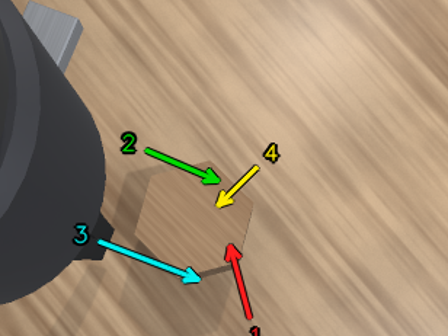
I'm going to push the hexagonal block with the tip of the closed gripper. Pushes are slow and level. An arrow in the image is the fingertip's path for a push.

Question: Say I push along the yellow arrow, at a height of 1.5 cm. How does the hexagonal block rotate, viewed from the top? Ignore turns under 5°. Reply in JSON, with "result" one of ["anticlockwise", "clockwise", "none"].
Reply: {"result": "none"}
